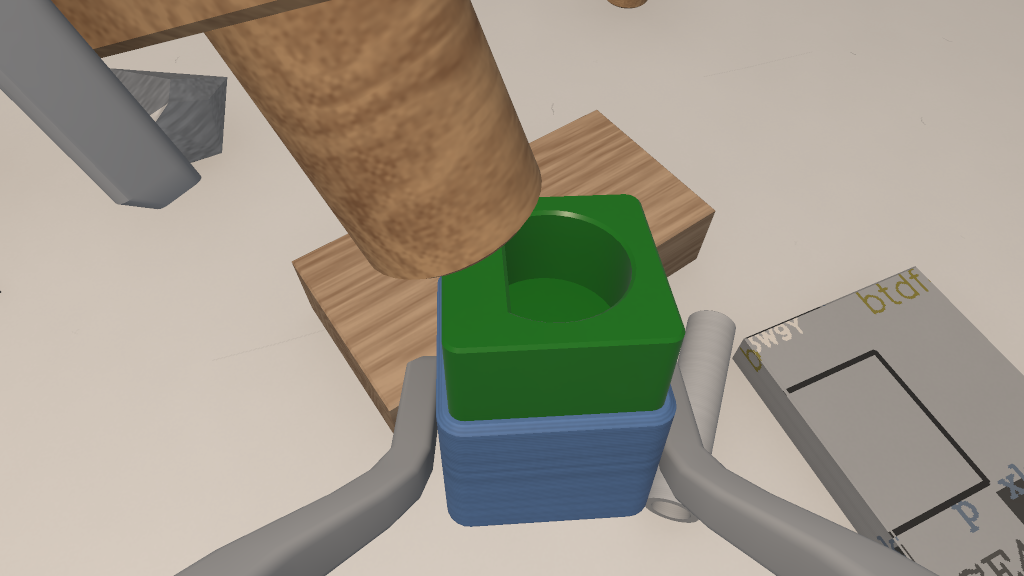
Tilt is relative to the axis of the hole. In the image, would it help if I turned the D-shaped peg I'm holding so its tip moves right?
No

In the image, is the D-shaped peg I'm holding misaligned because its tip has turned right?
Yes

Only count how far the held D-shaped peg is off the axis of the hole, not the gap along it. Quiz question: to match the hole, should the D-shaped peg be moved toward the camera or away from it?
Away from it

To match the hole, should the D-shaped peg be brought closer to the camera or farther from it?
Farther

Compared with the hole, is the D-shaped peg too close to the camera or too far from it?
Too close

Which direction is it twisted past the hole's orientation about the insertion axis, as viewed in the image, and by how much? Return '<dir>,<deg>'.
clockwise,25

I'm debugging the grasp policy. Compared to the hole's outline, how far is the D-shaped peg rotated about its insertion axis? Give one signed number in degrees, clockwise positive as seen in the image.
25°

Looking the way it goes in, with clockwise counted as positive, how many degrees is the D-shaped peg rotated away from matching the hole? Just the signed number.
+25

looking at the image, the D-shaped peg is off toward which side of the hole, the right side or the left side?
the left side
